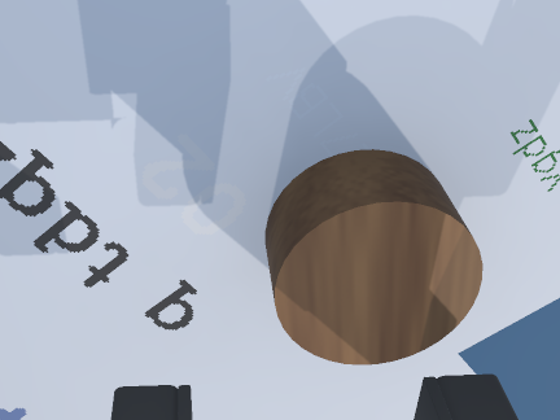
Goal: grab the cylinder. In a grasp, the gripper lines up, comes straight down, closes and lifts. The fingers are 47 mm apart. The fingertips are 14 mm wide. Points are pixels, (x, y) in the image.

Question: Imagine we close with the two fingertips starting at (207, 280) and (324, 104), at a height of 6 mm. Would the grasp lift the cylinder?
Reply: No.
